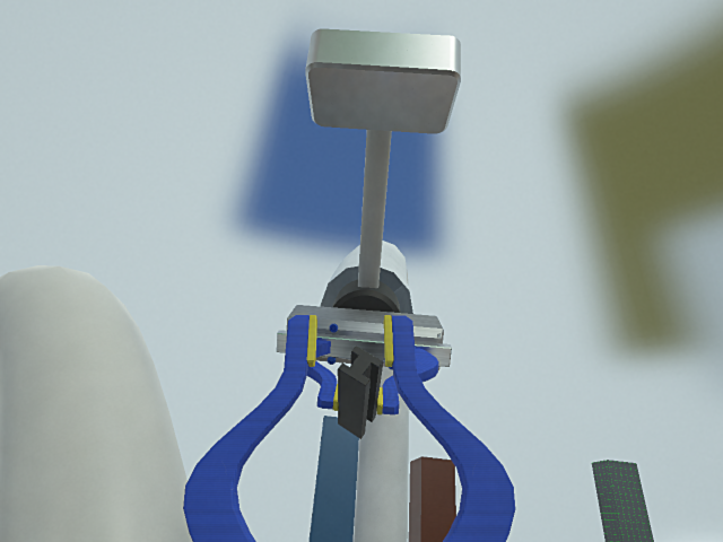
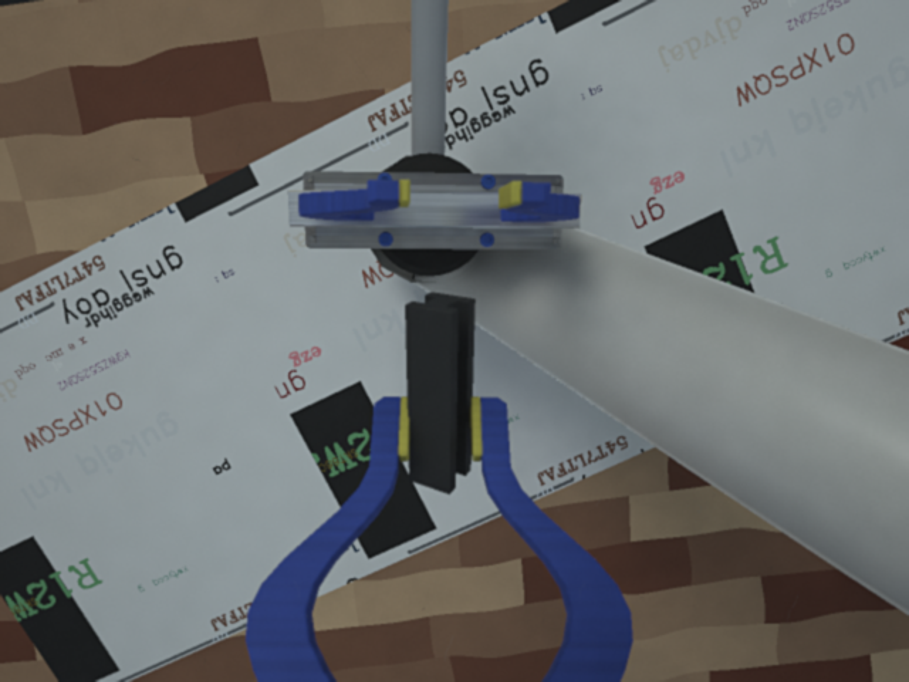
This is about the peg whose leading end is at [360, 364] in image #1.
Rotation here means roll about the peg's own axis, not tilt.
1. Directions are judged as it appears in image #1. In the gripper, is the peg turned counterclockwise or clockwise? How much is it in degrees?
clockwise, 29 degrees
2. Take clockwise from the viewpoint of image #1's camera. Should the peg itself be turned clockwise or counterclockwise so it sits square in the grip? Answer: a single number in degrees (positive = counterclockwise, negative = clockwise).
29
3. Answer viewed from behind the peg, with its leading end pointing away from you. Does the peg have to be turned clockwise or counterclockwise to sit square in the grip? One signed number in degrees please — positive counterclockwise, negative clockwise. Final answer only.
-29
